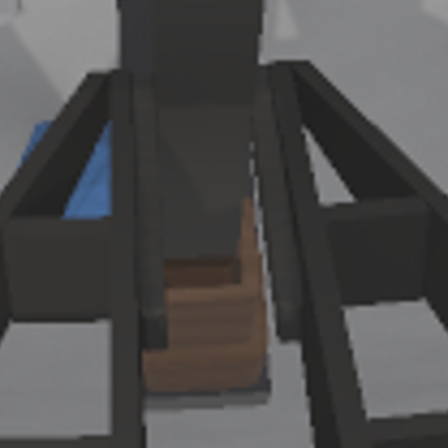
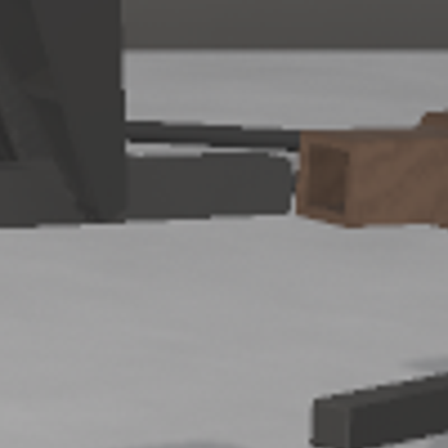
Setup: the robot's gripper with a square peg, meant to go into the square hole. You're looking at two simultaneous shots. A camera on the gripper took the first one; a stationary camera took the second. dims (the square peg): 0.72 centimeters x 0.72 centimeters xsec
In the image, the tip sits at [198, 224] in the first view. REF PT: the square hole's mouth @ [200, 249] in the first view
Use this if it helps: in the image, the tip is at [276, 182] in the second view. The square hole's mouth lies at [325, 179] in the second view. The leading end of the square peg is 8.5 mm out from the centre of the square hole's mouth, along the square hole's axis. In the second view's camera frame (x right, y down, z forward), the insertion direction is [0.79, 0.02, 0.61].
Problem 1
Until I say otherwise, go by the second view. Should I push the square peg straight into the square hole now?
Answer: Yes. It's lined up and straight, so push it straight in.
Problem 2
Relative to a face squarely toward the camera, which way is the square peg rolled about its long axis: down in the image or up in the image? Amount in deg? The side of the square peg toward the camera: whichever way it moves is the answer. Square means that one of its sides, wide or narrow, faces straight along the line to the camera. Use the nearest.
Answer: Unclear from this view: somewhere between 4° up and 26° down. I'd look again from closer, or from another side.
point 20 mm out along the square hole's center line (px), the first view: [201, 189]
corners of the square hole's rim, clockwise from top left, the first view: [159, 215], [236, 211], [242, 282], [163, 287]
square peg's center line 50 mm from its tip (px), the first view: [203, 15]
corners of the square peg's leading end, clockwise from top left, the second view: [263, 155], [293, 162], [290, 209], [260, 202]
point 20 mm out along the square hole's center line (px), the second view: [206, 184]
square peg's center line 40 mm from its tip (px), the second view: [27, 193]
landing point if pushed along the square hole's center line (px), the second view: [326, 180]
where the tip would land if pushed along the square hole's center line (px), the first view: [198, 248]
